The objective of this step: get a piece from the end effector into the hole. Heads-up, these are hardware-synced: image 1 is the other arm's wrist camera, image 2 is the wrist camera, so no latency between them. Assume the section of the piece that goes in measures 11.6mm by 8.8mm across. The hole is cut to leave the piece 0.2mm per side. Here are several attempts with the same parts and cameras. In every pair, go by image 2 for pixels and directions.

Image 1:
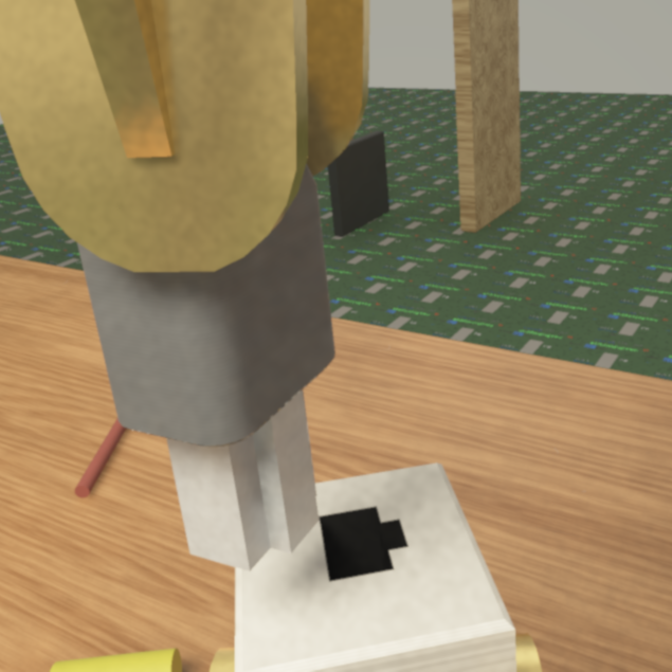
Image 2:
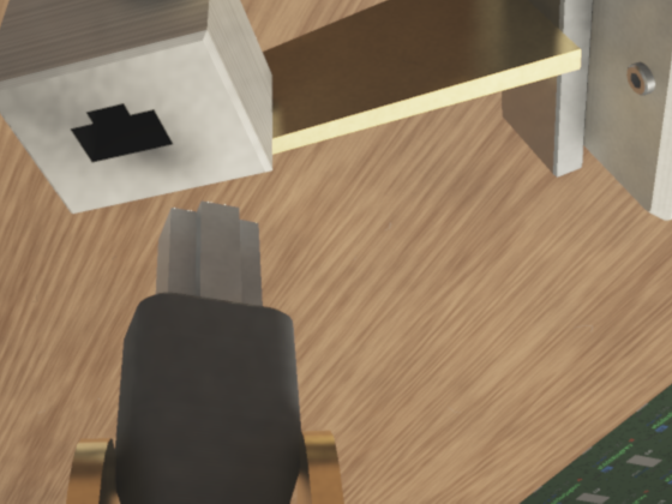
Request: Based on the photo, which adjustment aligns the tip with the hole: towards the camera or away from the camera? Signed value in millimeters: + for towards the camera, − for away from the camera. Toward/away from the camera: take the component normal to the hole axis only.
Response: 5

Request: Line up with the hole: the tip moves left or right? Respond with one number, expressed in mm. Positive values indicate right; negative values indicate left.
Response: -12

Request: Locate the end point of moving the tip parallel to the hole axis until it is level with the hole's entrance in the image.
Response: (211, 169)

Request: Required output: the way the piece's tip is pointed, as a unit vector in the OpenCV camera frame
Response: [-0.06, -0.66, 0.75]

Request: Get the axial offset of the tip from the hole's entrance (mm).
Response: 11 mm

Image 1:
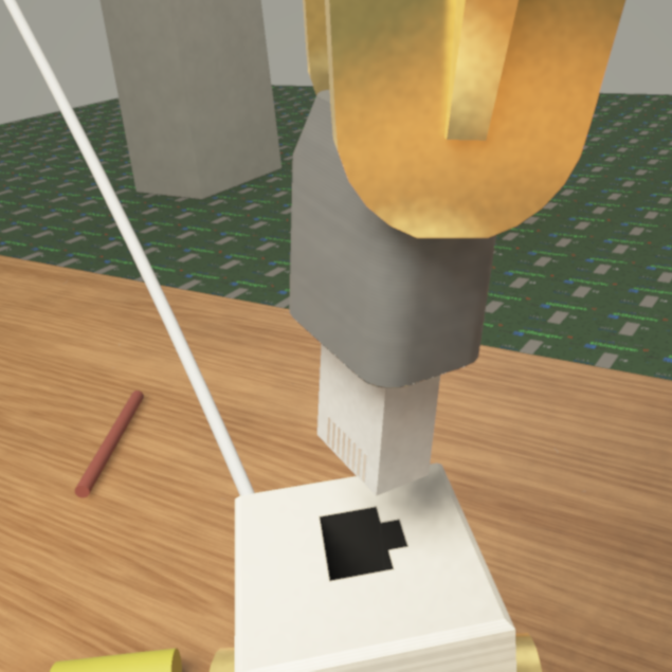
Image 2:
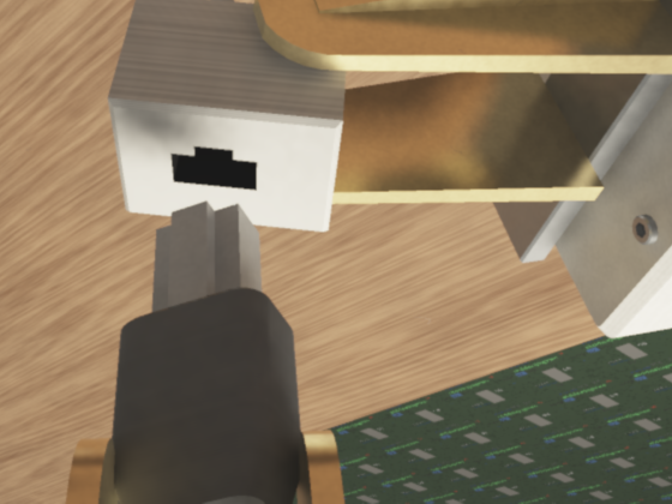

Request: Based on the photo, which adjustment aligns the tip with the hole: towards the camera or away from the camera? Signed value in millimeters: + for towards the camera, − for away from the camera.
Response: -3

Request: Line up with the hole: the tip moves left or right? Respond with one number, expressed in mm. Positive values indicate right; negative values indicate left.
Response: 0

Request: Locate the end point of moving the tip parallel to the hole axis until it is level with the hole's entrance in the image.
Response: (219, 161)

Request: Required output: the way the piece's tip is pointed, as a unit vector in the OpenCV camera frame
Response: [-0.06, -0.66, 0.75]

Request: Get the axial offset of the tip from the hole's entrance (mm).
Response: 11 mm

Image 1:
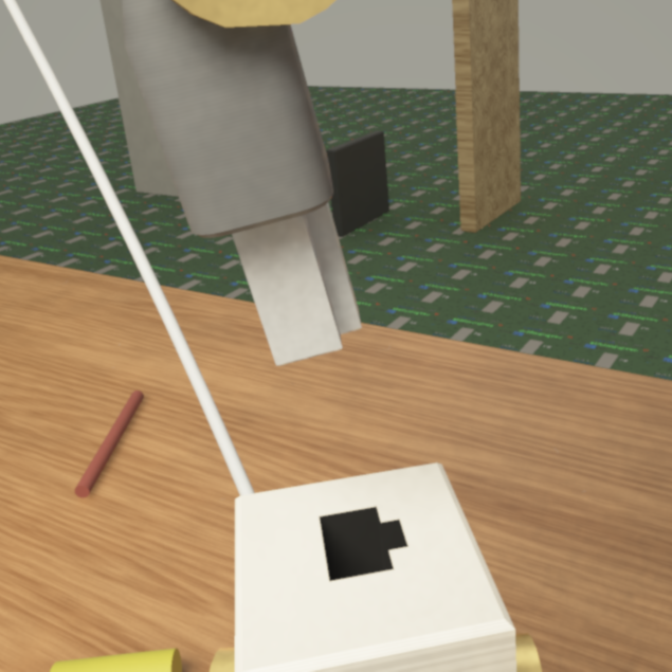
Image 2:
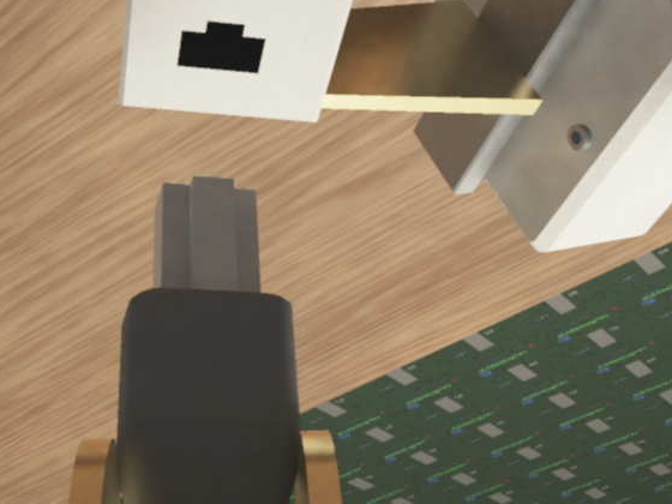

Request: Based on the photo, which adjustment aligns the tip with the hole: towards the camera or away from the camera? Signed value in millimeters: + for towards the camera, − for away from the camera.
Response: 2

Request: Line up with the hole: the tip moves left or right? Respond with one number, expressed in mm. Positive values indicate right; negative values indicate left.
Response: 2

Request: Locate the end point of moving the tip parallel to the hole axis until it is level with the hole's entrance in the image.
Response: (206, 62)

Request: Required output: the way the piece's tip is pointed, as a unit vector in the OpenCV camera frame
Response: [-0.06, -0.80, 0.60]

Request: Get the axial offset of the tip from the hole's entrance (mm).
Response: 25 mm

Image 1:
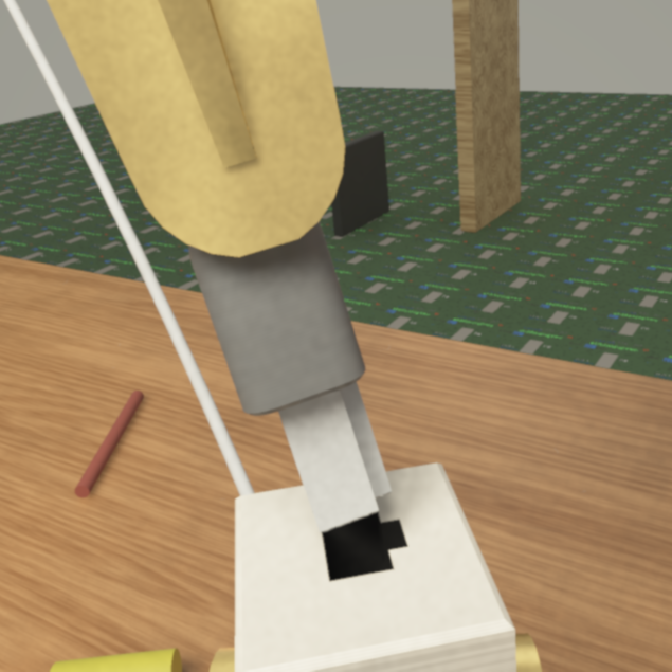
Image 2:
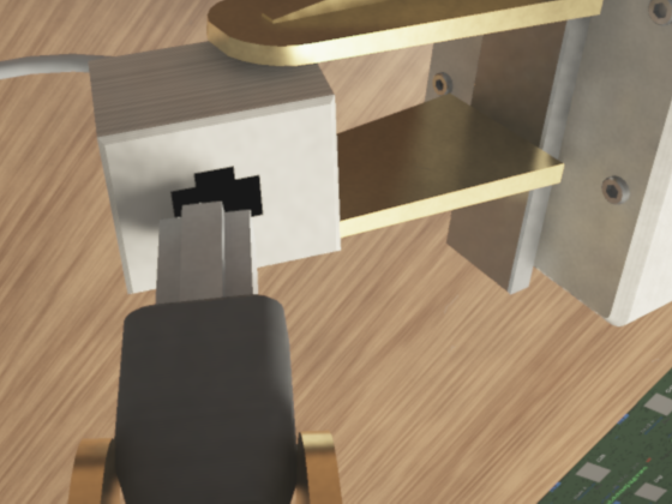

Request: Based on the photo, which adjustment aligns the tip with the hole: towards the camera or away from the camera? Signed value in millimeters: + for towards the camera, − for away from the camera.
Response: 1

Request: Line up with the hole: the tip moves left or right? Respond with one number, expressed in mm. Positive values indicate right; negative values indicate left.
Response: 2

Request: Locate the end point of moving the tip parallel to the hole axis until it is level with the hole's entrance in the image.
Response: (203, 210)

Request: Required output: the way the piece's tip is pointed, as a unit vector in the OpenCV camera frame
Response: [-0.06, -0.66, 0.75]

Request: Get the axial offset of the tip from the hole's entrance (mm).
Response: 4 mm
